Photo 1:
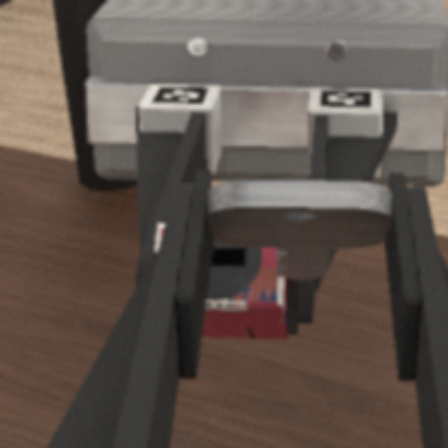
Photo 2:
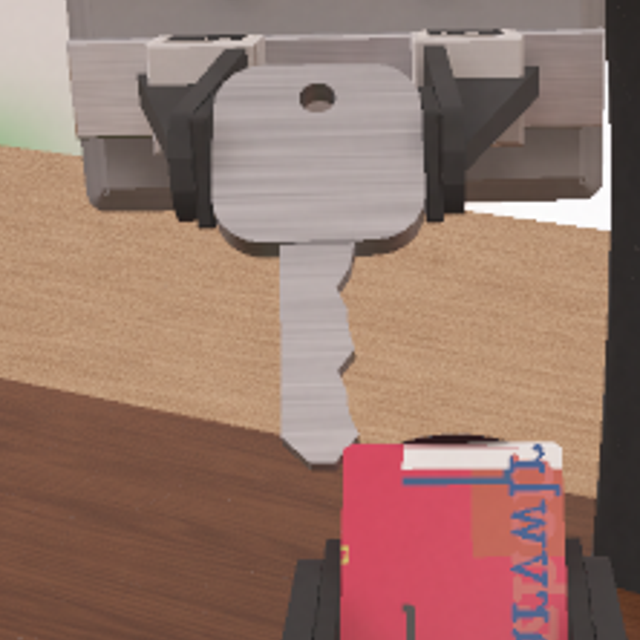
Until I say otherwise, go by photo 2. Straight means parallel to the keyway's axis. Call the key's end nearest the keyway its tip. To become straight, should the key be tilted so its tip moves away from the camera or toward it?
It should be tilted so its tip moves away from the camera.
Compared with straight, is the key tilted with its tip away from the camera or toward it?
It's tilted with its tip toward the camera.
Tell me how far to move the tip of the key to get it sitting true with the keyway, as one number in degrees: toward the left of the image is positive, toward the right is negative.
2.0°
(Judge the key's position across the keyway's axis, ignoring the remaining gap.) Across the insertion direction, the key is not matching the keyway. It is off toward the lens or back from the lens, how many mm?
Back from the lens, 2.9 mm.
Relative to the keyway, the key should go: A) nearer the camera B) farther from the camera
A
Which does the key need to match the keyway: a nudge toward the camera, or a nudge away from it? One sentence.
It needs a nudge toward the camera.
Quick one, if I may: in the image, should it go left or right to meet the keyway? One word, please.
right
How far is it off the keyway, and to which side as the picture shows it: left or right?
13.1 mm to the left
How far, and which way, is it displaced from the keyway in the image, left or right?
13.1 mm left
